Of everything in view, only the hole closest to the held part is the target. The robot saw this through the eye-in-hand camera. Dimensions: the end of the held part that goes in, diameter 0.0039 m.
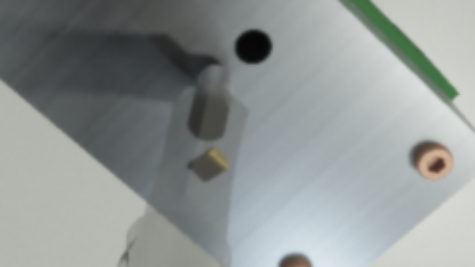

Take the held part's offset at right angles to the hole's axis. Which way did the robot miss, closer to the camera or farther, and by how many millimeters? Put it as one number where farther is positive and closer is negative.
+2 mm

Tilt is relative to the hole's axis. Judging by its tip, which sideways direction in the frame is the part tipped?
Right

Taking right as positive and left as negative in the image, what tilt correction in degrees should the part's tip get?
-16.3°

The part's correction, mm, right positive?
5 mm

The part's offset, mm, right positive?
-5 mm

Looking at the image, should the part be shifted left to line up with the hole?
No

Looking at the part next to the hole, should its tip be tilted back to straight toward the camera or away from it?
Its tip should be tilted back away from the camera.

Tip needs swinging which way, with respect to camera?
Away from the camera.

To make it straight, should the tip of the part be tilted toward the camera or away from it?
The tip should be tilted 8.6° away from the camera.
